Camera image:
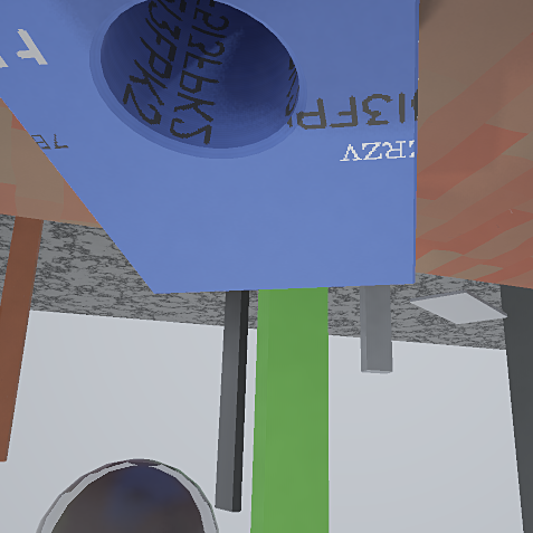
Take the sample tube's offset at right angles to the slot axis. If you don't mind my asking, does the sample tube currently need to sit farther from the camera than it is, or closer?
closer
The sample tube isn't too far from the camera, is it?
Yes, it is.
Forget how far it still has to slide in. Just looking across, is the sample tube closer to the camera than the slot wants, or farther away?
farther away
